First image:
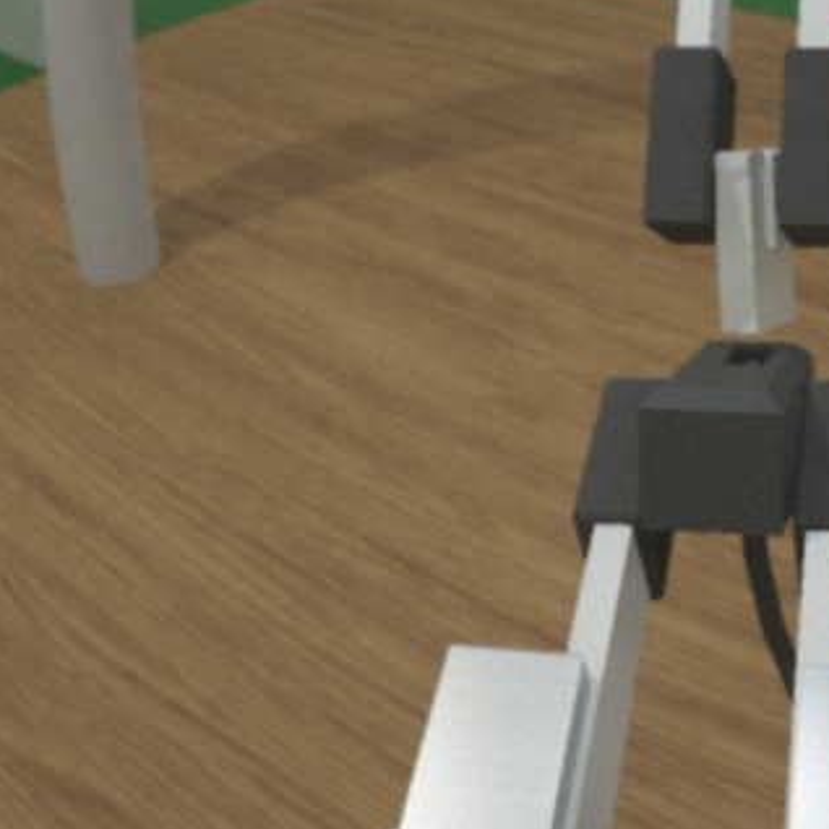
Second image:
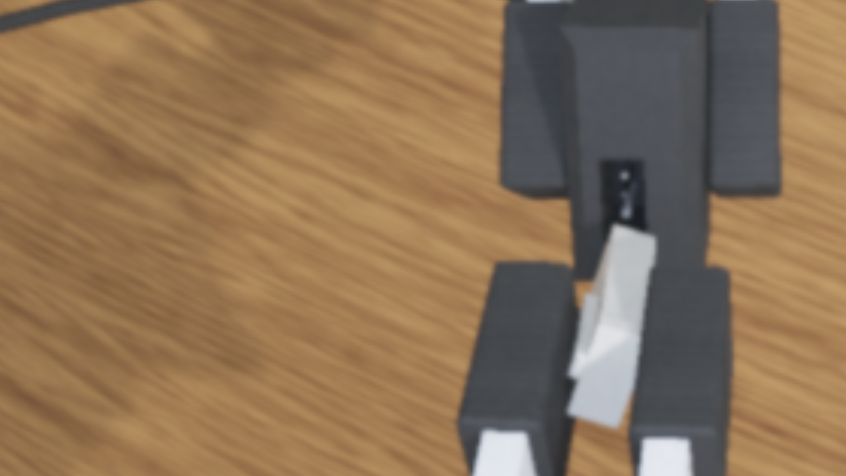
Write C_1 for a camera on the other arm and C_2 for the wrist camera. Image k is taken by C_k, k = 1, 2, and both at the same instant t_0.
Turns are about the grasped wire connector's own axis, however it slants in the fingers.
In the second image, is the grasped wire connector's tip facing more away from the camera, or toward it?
Away

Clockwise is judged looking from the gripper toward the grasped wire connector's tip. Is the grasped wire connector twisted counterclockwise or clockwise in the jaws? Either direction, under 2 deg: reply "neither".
Clockwise

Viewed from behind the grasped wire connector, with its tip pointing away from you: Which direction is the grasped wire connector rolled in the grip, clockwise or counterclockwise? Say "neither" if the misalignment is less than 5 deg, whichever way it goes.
Clockwise
